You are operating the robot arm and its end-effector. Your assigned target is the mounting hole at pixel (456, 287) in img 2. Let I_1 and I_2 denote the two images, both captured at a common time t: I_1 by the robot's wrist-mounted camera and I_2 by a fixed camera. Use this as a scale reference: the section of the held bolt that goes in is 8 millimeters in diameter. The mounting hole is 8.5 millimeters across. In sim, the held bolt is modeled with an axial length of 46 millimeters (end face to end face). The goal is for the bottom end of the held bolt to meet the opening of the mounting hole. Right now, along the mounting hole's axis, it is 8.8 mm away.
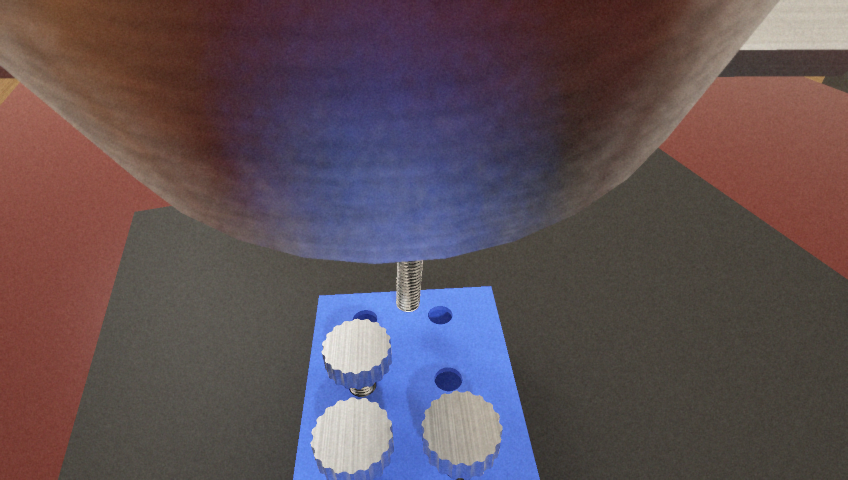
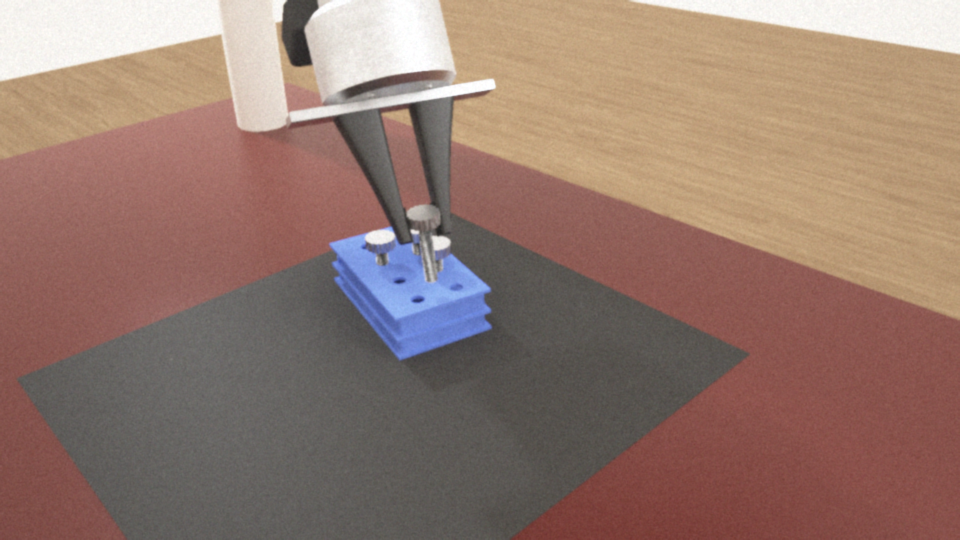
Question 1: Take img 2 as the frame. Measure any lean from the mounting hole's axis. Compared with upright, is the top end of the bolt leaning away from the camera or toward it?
toward
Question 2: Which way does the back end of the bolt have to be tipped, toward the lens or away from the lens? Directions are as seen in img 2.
Away from the lens
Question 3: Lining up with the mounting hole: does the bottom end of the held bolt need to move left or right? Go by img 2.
right
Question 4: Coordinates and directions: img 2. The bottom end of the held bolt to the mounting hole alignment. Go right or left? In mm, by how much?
15 mm right
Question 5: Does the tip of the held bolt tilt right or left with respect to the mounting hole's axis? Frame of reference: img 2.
right
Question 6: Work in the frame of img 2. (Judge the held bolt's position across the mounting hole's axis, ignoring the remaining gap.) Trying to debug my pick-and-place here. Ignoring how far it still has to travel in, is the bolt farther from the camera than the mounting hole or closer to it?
Closer
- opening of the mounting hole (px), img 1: [364, 319]
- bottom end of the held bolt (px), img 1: [407, 304]
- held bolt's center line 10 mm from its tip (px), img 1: [409, 282]
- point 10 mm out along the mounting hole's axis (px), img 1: [362, 299]
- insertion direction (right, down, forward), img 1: [0.01, 0.78, 0.63]
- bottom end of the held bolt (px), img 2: [431, 279]
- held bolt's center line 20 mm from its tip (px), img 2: [427, 251]
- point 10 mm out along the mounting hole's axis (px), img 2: [455, 273]
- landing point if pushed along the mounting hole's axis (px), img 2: [432, 292]
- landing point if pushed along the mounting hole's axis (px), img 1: [408, 322]
